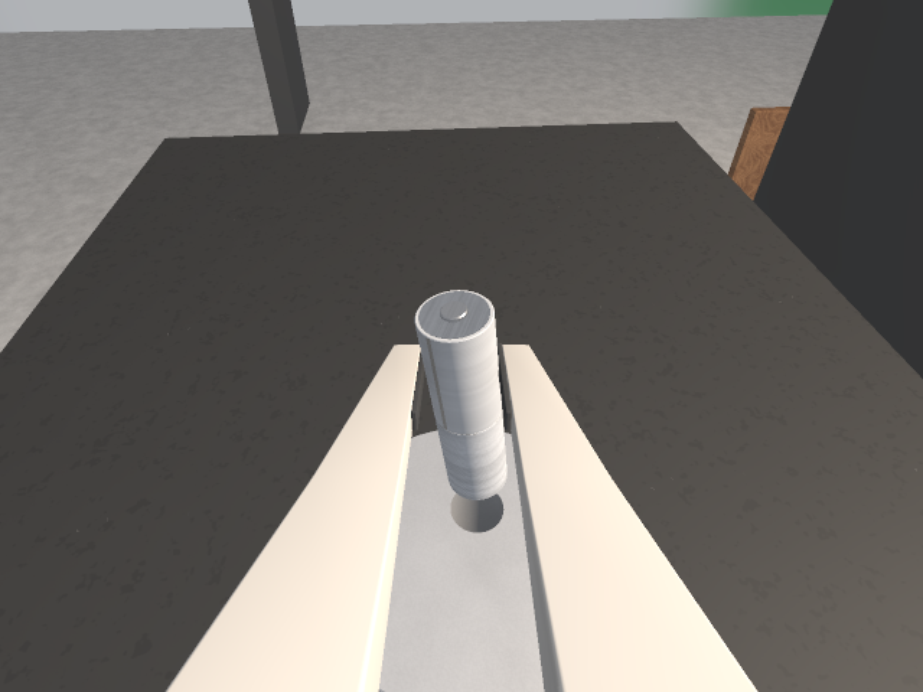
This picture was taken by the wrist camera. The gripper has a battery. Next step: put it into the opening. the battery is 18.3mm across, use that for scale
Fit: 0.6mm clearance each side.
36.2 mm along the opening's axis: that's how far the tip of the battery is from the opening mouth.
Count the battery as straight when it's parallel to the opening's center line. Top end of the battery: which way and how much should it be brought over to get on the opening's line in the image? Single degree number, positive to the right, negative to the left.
6°
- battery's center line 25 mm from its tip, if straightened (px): (479,423)
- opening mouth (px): (477,507)
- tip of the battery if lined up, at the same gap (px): (479,448)
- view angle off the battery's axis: 33°
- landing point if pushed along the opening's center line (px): (475,532)
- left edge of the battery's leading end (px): (448,474)
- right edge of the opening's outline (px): (503,509)
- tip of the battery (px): (477,474)
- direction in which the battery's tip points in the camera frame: [0.10, 0.72, 0.69]
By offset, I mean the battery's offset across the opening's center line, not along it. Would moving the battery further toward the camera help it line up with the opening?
No
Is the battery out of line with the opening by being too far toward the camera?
Yes
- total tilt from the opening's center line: 6°
